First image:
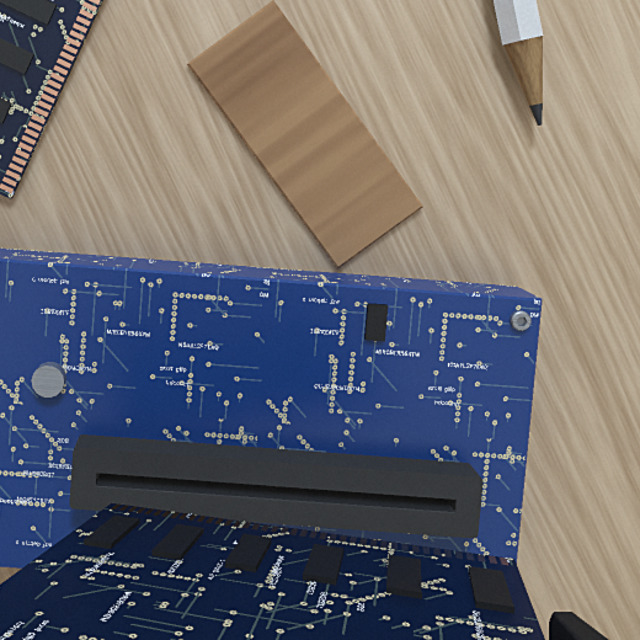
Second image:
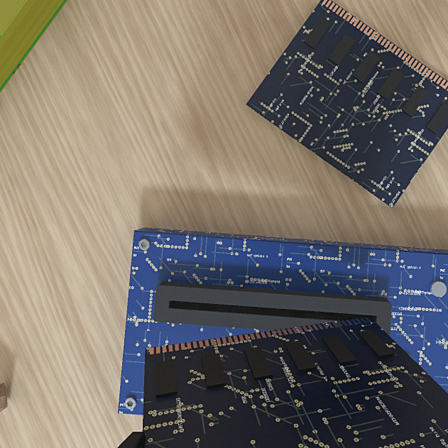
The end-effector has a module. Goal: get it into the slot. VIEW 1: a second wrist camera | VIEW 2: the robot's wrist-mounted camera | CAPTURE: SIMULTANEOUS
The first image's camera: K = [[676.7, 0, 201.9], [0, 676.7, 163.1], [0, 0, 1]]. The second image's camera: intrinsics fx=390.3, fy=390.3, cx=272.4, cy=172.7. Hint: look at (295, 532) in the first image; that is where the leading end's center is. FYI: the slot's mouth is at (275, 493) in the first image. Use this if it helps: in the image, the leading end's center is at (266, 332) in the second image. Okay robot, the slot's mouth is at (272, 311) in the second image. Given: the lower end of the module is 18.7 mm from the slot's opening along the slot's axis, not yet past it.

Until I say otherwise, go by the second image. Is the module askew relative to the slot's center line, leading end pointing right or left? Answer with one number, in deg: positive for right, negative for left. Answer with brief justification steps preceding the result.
Leading end at (266, 332)
30 mm back along its center line: (295, 389)
If it were straight, that would be at (265, 370)
The difference has a component of 30.0 px right
At about 3.46 px/mm, that's 30.0 / 3.46 = 8.7 mm
Its tail end leans asin(8.7 / 30) = 17° that way, so its leading end points left
Answer: -17

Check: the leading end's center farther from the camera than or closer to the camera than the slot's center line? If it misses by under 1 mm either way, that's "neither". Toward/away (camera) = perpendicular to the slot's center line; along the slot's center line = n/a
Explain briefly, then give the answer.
The second image: leading end at (266, 332), slot at (272, 311)
The first image: leading end at (295, 532), slot at (275, 493)
Let g be the gap along the axis, d the offset away from the second image's camera, and s the offset to the right in the second image
s ≈ -2.2 mm
In the second image it looks 7.1 mm out along the axis: 0.29 g + 0.96 d + 0.02 s = 7.1
In the first image it looks 7.9 mm out along the axis: 0.48 g - 0.86 d - 0.18 s = 7.9
Solving: g = 18.8 mm, d = 1.8 mm
Answer: Farther

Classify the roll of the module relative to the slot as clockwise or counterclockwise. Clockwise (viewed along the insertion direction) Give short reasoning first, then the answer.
Across its leading end, its midline runs from (151, 349) to (364, 318)
Matched to the slot, that would run from (151, 341) to (364, 325)
So it's rolled about 4° counterclockwise
Answer: Counterclockwise

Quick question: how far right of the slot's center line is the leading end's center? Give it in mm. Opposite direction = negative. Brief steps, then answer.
Leading end at (266, 332), slot at (272, 311)
Gap along the axis ≈ 18.7 mm
Pushed straight in, it lands at (267, 316)
Its miss has a component of 5.3 px left
Scale that way ≈ 2.43 px/mm
Offset = 5.3 / 2.43 = 2.2 mm
Answer: -2.2

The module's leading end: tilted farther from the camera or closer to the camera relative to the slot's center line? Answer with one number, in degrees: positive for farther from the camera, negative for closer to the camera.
-12

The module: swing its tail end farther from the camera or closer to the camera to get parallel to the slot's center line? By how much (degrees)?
12° closer
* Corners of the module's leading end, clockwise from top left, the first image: (119, 503), (503, 556), (503, 565), (119, 511)
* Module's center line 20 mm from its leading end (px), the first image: (278, 570)
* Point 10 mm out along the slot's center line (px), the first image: (280, 516)
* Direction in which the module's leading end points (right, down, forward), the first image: [0.29, 0.17, 0.94]
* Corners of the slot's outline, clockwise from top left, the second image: (170, 300), (375, 315), (374, 323), (170, 308)
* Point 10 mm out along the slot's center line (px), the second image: (272, 320)
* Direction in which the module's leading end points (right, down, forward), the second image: [-0.29, -0.17, 0.94]
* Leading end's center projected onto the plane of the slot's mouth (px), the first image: (285, 486)
